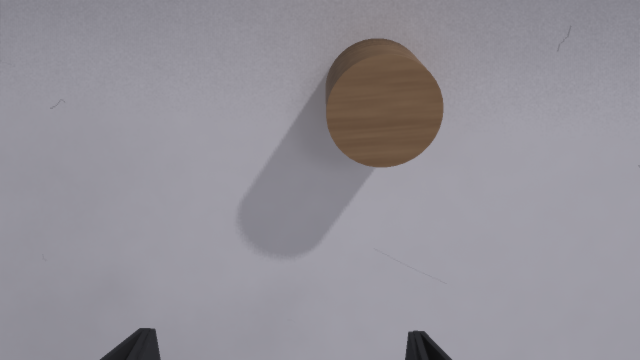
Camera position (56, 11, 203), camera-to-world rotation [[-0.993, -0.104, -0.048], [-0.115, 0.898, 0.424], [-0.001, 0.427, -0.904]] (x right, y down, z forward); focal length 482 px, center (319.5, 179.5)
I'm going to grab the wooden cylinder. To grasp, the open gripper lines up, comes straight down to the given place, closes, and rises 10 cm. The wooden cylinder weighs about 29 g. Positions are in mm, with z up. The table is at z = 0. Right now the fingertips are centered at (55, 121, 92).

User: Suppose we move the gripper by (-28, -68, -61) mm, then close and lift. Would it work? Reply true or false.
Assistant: true

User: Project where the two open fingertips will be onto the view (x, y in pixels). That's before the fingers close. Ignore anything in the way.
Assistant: (284, 89) and (491, 92)

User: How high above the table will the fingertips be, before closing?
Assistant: 32 mm
